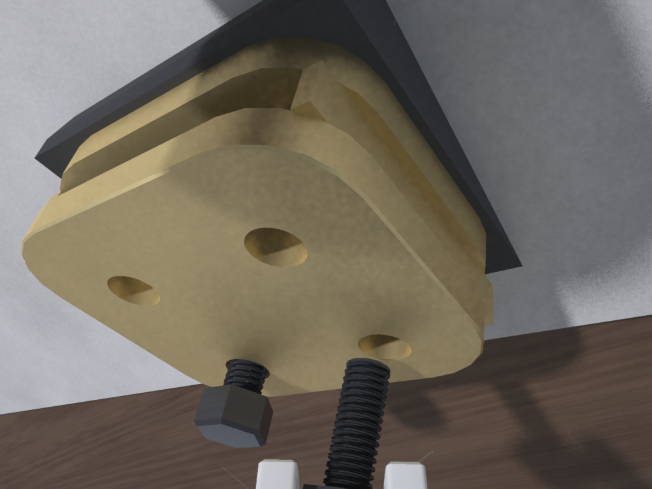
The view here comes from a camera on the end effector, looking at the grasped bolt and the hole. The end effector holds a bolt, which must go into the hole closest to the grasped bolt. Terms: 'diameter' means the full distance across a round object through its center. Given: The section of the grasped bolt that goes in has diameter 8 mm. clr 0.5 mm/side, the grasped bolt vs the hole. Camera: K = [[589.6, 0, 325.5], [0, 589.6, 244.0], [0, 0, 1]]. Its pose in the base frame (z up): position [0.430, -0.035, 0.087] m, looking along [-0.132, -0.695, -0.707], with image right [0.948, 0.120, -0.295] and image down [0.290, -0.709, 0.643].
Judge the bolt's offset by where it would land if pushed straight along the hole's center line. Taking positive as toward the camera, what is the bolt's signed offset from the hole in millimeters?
-3 mm
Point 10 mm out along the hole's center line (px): (377, 403)
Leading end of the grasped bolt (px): (368, 366)
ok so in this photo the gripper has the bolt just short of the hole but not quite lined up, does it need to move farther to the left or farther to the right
farther to the right
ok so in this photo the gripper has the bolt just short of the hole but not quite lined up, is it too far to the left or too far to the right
too far to the left
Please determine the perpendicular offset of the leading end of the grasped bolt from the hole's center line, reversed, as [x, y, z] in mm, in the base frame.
[2.0, 3.0, 0.2]
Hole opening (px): (384, 347)
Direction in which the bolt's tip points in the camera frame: [0.21, -0.84, 0.51]
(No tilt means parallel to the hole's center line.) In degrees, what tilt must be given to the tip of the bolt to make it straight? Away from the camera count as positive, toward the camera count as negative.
+6°
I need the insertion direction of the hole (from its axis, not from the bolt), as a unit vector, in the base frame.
[-0.14, 0.17, -0.98]
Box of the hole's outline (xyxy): [358, 334, 411, 360]
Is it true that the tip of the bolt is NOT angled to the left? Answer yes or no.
yes
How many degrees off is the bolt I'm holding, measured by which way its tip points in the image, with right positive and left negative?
2°
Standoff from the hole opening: 2 mm
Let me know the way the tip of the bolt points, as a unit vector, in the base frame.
[-0.11, 0.27, -0.96]
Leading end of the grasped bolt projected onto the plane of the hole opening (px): (370, 353)
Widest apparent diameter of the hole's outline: 54 px
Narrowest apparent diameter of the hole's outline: 25 px
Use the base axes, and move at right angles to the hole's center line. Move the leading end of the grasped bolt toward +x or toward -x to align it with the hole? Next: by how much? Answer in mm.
+x, 2 mm
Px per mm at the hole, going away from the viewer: 2.7
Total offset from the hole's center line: 4 mm
